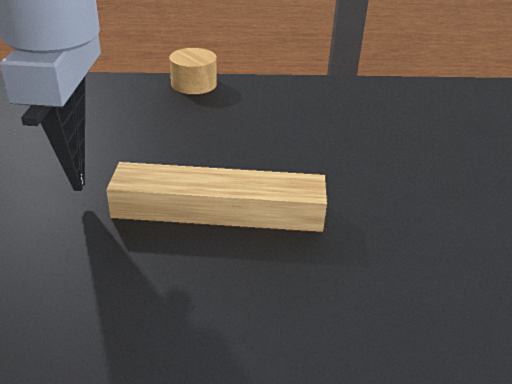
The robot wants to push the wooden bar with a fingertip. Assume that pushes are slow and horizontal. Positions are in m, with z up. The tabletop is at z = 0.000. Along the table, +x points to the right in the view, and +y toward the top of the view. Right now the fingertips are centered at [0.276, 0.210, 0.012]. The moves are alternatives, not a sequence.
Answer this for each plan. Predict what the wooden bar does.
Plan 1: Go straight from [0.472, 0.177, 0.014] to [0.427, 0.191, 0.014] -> It slides along with almost no turn.
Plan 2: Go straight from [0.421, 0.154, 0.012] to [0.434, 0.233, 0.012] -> It slides, and turns counterclockwise by about 35° (seen from above).
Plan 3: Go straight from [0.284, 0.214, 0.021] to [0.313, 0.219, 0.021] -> It slides along with almost no turn.
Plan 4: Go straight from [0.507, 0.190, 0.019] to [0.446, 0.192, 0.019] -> It slides along with almost no turn.
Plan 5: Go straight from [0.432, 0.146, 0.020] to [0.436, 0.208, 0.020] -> It slides, and turns counterclockwise by about 20° (seen from above).
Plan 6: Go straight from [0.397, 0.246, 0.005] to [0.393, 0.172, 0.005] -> It slides, and turns clockwise by about 40° (seen from above).
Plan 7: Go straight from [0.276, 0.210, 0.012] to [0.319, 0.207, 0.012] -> It slides along with almost no turn.
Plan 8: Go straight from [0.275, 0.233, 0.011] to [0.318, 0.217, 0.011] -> It slides along with almost no turn.
